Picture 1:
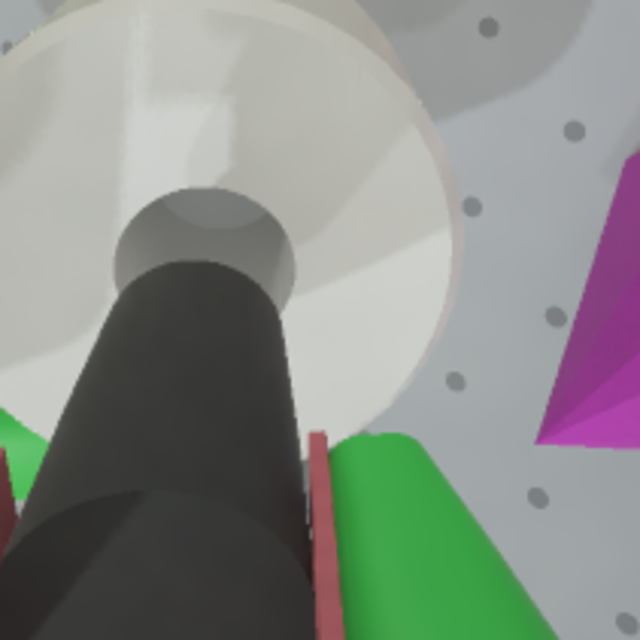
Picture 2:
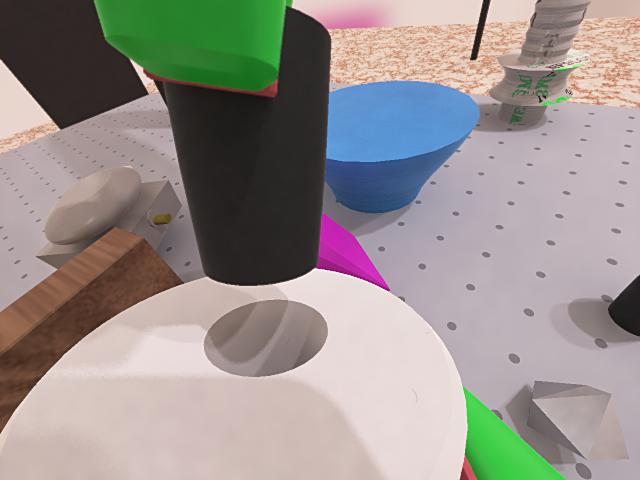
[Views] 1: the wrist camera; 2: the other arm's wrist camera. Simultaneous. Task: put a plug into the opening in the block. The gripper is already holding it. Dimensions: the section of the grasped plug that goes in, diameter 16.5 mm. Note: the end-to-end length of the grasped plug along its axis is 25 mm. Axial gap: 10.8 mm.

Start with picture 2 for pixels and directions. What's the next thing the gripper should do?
It's lined up and straight, so slide it straight in.
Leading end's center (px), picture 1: (194,340)
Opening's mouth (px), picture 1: (204,271)
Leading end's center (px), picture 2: (263,260)
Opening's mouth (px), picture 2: (268,330)
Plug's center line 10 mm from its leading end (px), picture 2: (257,183)
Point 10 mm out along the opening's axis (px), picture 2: (263,266)
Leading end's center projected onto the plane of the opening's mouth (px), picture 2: (267,330)
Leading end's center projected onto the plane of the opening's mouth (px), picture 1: (204,270)
